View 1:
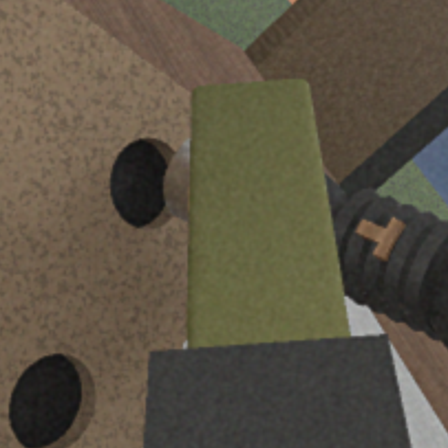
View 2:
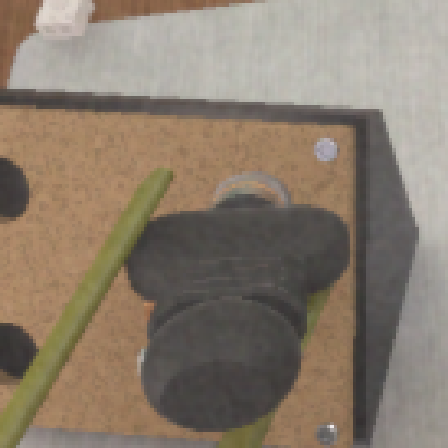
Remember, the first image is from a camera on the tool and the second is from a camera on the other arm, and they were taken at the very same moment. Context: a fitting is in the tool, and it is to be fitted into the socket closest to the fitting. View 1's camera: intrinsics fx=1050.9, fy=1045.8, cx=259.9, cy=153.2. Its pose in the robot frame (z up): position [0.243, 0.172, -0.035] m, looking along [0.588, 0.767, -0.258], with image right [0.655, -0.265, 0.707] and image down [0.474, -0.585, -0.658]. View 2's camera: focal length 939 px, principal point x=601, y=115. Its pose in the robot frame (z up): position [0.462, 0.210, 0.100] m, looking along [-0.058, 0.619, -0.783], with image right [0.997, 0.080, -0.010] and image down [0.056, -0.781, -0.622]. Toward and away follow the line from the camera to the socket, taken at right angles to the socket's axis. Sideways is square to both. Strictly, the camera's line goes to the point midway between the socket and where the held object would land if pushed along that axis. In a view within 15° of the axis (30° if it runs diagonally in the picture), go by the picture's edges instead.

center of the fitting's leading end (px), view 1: x=193, y=174
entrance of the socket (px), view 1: x=148, y=183
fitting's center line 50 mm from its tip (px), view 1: x=408, y=267
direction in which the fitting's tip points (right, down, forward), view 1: [-0.78, -0.31, 0.55]
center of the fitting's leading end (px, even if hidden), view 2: x=249, y=204
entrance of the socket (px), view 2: x=258, y=206
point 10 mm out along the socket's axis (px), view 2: x=242, y=216
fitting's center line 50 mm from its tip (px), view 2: x=232, y=309
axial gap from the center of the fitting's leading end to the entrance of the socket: 0.0103 m
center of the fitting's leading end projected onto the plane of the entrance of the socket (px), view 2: x=266, y=194
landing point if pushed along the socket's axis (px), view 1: x=162, y=174
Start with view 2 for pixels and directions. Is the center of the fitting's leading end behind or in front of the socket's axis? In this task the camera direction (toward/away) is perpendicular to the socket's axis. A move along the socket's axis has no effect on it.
in front
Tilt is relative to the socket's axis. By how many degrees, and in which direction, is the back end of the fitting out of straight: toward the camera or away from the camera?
11°, toward the camera
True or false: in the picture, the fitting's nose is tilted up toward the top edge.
True
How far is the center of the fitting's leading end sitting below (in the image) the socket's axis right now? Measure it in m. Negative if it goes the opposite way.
-0.0016
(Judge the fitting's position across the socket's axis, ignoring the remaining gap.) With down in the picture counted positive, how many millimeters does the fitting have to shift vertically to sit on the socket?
1.6 mm
